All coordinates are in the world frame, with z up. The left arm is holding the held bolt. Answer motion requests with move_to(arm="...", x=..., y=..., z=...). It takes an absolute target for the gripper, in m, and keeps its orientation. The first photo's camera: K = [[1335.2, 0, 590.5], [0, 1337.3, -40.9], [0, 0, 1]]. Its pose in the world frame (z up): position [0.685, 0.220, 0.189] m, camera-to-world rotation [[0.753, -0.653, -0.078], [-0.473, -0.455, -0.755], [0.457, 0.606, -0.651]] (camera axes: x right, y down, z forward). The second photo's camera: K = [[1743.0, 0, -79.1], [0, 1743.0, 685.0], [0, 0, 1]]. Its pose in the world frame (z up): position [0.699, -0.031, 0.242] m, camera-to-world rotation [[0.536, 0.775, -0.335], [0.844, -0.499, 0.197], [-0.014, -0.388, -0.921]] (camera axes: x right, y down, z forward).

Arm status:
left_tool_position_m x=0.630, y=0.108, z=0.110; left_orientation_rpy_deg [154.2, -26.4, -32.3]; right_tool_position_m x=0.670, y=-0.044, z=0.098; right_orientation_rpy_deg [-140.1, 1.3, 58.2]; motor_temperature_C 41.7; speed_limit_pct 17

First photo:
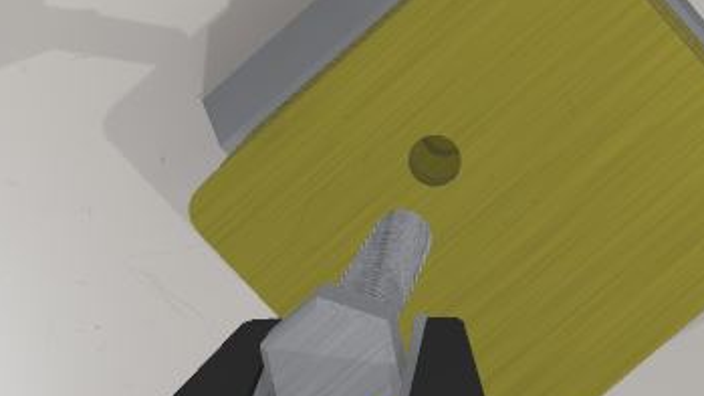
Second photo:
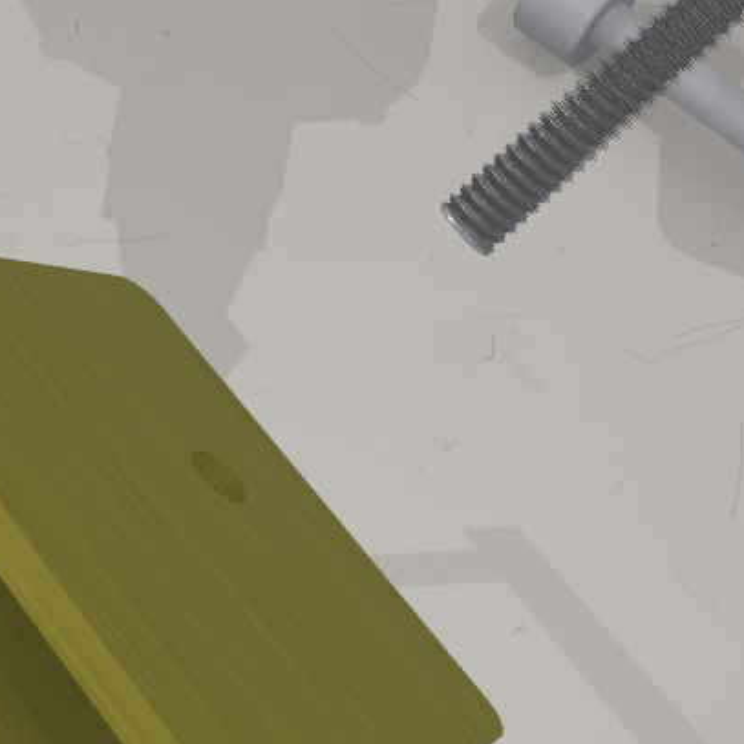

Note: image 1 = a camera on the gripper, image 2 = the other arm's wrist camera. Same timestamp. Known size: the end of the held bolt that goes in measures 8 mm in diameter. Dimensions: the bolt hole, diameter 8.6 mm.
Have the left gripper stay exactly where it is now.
move_to(arm="left", x=0.630, y=0.108, z=0.110)
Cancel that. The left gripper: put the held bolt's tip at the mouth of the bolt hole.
move_to(arm="left", x=0.629, y=0.080, z=0.082)
